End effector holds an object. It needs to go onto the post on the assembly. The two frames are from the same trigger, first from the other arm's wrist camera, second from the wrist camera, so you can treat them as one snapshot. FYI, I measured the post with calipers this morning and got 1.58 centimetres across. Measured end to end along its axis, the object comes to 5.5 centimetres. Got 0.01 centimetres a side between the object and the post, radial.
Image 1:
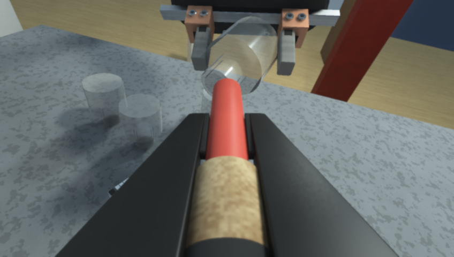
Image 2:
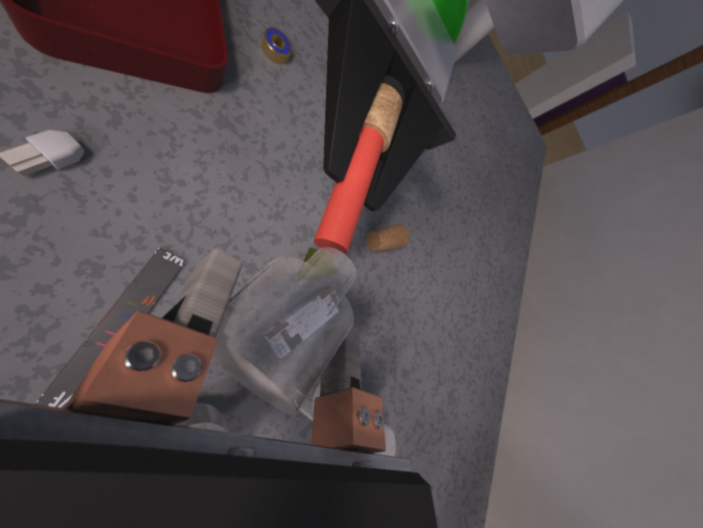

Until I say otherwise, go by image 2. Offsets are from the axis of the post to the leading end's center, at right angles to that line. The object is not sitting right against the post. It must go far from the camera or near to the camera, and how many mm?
Near to the camera, by 3.5 mm.
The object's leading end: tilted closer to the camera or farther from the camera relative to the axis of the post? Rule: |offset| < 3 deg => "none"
Farther
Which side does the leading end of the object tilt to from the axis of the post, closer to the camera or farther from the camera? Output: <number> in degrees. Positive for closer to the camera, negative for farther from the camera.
-23
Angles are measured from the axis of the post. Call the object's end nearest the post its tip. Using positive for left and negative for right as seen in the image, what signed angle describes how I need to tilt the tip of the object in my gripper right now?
18°
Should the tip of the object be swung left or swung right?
It should be swung left.
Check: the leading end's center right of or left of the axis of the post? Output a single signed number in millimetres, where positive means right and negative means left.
5.2
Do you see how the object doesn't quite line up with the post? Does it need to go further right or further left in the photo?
It needs to go further left.
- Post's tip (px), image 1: [227, 91]
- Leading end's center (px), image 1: [216, 85]
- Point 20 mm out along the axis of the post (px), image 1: [227, 75]
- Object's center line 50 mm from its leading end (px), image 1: [250, 48]
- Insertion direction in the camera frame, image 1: [0.00, 0.63, -0.78]
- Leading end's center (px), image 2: [336, 266]
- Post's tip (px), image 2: [330, 246]
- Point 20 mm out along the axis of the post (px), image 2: [315, 289]
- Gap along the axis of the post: 6.5 mm
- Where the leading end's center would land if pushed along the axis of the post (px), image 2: [340, 252]
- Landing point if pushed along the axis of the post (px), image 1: [215, 91]
